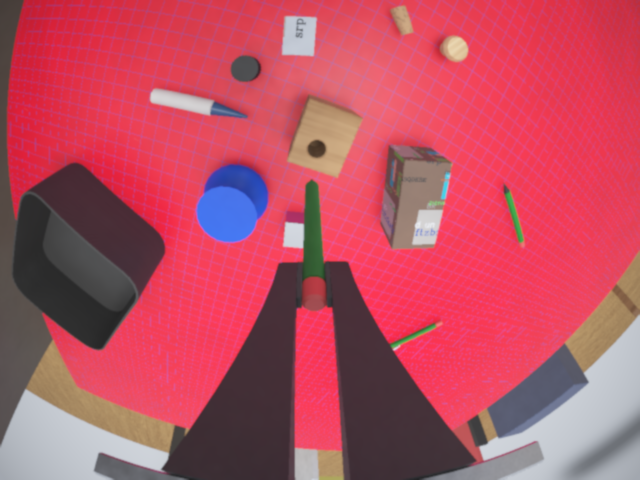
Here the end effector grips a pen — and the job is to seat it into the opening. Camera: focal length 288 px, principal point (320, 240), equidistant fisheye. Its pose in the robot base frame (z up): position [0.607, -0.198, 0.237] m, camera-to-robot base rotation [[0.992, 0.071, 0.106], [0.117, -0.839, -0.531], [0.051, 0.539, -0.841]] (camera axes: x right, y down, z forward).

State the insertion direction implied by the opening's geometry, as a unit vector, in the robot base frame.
[0.00, 0.00, -1.00]

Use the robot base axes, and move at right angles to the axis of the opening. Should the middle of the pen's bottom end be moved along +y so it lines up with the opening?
Yes

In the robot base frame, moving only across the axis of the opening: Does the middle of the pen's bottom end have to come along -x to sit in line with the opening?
No

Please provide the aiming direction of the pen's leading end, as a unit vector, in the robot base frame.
[0.02, 0.03, -1.00]

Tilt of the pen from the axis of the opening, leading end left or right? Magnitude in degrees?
1° right

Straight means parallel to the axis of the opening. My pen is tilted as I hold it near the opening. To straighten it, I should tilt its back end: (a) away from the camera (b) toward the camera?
b

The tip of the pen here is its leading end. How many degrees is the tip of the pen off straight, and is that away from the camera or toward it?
2°, toward the camera

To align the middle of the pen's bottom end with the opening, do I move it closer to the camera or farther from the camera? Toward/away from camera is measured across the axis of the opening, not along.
Closer

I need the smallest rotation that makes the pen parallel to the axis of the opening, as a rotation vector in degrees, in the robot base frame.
[-2, 1, 0]

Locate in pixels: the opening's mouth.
(316, 149)

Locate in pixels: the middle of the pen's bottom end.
(311, 179)

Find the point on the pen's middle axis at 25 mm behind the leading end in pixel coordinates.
(312, 197)

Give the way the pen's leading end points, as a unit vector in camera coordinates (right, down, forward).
[-0.03, -0.57, 0.82]

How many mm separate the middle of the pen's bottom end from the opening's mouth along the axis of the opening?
Can't tell exactly when looking along the axis: about 22 to 42 mm. A look from the side would help.

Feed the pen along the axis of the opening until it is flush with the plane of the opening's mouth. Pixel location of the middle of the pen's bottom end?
(310, 167)

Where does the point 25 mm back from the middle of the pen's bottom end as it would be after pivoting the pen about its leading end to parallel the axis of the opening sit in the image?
(313, 196)
